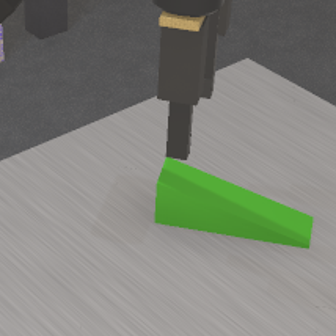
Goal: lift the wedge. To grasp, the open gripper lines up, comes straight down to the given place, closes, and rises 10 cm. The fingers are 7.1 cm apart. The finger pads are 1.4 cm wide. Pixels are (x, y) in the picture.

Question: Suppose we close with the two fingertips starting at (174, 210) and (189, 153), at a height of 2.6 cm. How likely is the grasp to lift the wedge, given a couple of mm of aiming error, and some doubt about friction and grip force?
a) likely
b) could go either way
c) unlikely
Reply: a
